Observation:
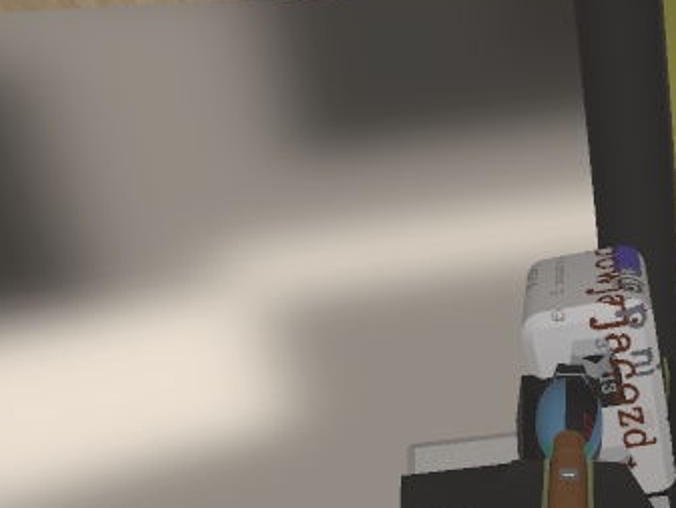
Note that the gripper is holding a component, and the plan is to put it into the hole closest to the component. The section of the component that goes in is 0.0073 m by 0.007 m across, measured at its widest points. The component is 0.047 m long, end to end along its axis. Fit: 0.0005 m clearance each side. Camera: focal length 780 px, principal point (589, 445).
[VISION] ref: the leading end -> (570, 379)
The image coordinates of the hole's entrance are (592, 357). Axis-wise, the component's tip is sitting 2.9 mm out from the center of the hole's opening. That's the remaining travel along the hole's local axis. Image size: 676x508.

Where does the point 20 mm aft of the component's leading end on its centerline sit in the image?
(568, 447)
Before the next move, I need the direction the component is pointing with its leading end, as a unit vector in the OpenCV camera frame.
[-0.01, -0.58, 0.81]
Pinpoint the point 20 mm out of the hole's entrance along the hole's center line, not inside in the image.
(595, 426)
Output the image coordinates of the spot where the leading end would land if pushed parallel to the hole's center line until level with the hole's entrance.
(570, 369)
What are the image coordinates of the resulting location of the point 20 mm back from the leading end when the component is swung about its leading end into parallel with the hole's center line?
(570, 451)
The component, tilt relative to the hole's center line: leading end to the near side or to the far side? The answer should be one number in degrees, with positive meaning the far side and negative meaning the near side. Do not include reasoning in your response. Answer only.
+2.2
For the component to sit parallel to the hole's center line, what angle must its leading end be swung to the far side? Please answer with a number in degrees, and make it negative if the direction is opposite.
-2.2
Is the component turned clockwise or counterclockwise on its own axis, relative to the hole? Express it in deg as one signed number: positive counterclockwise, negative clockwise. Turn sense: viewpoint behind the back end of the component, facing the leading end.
-12.0
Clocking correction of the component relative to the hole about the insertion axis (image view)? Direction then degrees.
CCW 12.0 deg
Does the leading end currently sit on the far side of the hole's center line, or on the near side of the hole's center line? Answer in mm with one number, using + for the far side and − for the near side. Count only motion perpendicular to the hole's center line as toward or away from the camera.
+2
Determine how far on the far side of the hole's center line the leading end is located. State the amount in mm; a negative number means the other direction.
+2
